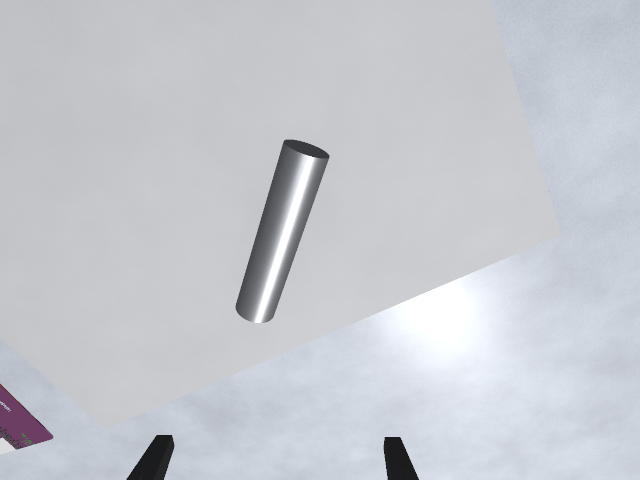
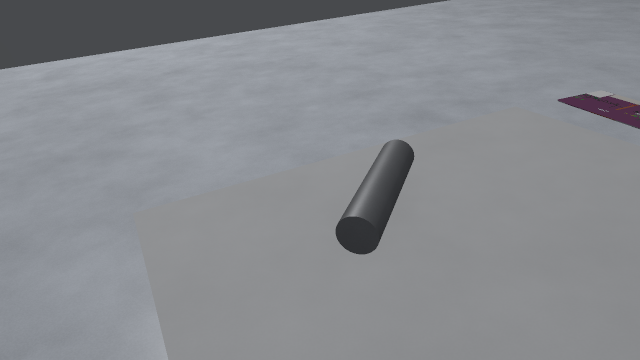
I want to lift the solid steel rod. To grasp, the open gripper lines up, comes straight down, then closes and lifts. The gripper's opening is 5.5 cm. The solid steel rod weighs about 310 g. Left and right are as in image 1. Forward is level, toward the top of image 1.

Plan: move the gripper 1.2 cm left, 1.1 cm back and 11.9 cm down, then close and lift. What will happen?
It's held firmly, and lifts cleanly.

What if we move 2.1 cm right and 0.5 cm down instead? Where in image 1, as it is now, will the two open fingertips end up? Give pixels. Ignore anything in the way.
(255, 423) and (457, 424)

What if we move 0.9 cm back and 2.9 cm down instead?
(206, 382) and (370, 383)

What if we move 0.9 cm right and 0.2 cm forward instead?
(208, 436) and (420, 438)

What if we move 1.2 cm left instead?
(127, 440) and (338, 442)

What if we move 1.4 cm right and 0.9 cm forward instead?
(223, 416) and (442, 418)
